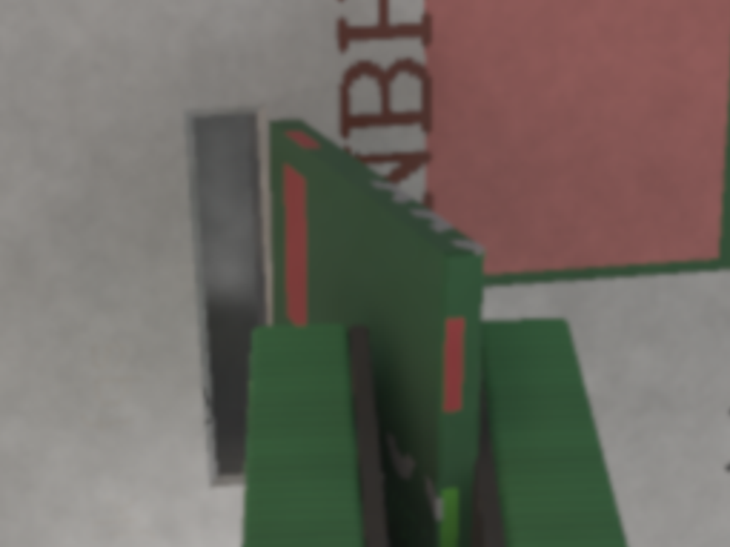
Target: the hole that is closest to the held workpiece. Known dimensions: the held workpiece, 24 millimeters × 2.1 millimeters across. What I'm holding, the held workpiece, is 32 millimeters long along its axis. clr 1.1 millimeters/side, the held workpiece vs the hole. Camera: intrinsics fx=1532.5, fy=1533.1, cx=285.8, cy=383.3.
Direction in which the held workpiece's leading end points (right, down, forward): [-0.26, -0.35, 0.90]
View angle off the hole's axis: 19°

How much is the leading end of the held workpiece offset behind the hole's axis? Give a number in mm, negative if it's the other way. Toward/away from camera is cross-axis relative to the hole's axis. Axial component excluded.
-0.5
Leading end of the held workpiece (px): (286, 294)
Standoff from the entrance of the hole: 1.7 mm
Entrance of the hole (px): (236, 305)

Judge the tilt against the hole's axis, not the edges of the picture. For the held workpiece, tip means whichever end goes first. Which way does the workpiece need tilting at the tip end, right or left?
Right
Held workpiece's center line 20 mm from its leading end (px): (380, 400)

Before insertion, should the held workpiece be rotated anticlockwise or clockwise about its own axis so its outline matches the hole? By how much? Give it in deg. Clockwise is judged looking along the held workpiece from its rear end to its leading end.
2° anticlockwise

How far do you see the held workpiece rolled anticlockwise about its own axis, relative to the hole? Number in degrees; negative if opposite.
-2
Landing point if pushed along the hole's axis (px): (284, 287)
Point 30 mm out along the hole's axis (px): (271, 491)
